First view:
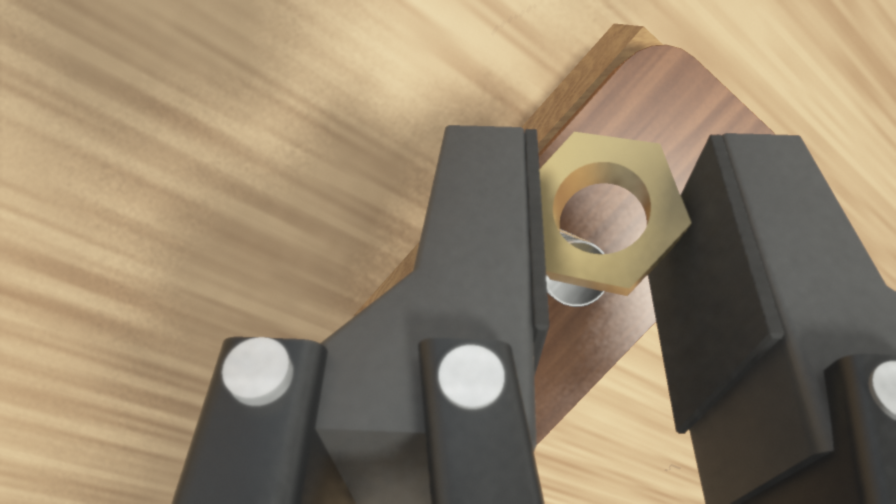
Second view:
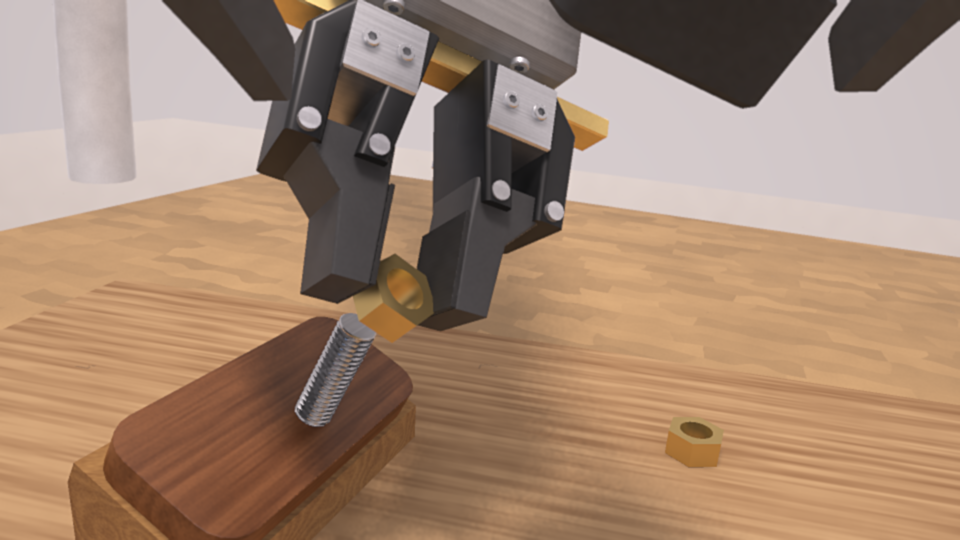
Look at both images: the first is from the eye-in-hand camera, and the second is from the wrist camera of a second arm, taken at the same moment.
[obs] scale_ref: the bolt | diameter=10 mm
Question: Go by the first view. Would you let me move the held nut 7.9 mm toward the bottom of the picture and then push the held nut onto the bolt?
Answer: No. Swing the held nut's back end 14° to the right and 16° toward the bottom of the picture, pivoting on its leading end. Then make that move, and guide it straight on.
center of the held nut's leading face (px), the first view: (602, 224)
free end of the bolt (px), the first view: (577, 273)
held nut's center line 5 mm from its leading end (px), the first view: (601, 214)
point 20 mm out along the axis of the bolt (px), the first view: (611, 299)
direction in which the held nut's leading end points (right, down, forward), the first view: [0.26, 0.16, 0.95]
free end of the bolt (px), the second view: (358, 325)
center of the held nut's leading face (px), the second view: (381, 307)
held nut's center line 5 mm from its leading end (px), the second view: (395, 296)
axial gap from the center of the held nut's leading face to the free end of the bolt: 12.3 mm
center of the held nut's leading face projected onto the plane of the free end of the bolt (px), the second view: (360, 346)
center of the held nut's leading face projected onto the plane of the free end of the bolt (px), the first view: (582, 218)
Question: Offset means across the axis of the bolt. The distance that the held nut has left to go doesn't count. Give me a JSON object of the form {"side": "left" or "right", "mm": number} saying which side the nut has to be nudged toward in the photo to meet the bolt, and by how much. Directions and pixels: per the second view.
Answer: {"side": "left", "mm": 2.7}
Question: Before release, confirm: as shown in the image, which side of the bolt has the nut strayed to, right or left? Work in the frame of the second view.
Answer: Right
